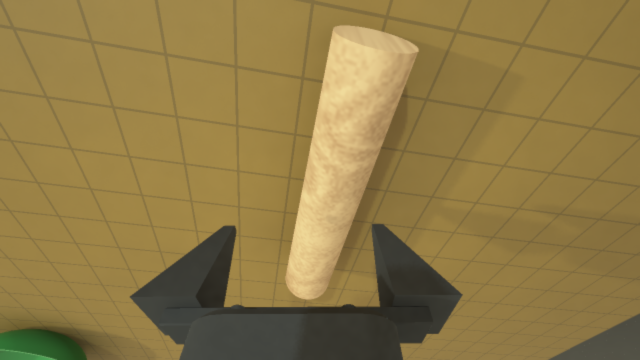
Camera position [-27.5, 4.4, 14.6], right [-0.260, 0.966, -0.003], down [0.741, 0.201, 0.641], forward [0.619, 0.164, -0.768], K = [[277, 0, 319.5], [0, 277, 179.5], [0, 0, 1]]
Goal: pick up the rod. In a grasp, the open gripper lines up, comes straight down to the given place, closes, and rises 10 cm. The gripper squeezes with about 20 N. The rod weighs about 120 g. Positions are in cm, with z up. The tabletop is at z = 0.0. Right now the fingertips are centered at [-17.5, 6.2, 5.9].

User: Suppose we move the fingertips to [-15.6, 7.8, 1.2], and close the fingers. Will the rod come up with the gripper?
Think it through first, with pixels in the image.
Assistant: Open fingertips: [275, 195] and [373, 194]
Their height above the table: 1.2 cm
Way in: clear.
The fingers overlap it by 2.5 cm from their tips.
Width at the pads: 3.8 cm
Once gripped, the pads press on it about 10° from head-on.
Weight: about 120 g
Center of mass: [329, 199], 0.3 cm horizontally from the middle of where it's gripped
The pads can hold that.
Answer: Yes.
